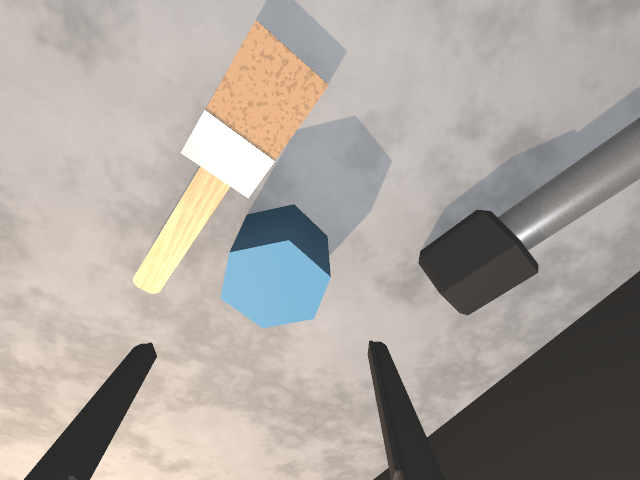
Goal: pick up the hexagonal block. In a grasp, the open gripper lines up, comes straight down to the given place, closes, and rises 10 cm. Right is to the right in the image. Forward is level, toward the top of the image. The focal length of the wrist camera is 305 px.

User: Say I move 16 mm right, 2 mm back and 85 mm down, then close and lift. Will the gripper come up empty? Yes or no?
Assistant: Yes

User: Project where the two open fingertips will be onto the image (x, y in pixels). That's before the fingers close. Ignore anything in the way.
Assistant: (247, 235) and (372, 235)
